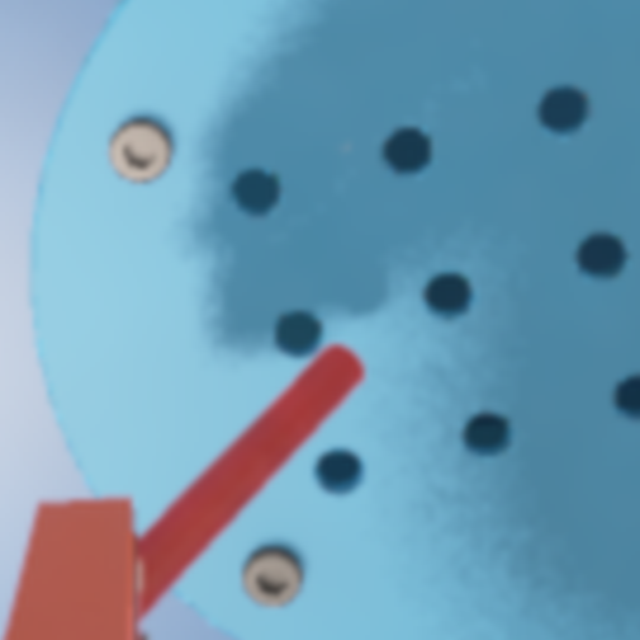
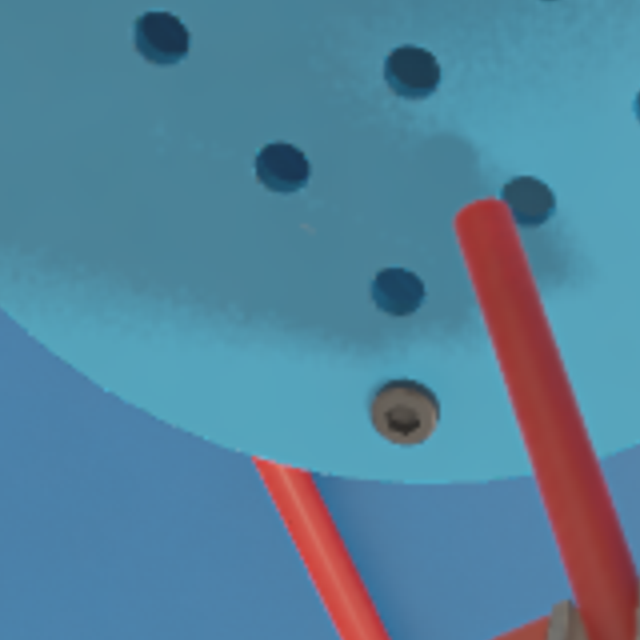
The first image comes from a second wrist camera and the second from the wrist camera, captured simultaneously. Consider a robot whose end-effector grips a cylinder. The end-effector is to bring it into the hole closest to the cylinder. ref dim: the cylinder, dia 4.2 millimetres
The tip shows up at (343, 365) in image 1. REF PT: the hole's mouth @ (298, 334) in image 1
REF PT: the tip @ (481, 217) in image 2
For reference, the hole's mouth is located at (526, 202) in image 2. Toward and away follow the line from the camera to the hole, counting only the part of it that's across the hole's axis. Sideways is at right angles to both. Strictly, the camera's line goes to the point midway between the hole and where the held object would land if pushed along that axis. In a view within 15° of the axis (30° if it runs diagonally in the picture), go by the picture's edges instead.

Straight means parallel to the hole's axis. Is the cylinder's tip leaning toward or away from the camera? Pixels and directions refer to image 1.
It's leaning toward the camera.

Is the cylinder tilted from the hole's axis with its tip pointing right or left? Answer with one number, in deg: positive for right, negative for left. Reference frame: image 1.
33

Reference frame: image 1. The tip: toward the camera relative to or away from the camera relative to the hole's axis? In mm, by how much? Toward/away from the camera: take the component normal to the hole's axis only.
0 mm

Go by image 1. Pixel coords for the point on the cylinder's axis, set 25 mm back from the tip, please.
(171, 544)

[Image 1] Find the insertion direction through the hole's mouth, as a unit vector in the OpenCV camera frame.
[0.05, -0.20, 0.98]

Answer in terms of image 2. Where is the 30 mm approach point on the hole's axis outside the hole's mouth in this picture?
(448, 429)

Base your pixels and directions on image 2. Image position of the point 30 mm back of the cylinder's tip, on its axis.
(607, 587)

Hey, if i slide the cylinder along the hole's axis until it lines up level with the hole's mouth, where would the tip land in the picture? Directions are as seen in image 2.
(501, 166)

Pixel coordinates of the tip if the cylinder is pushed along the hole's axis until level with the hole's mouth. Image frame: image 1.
(338, 329)
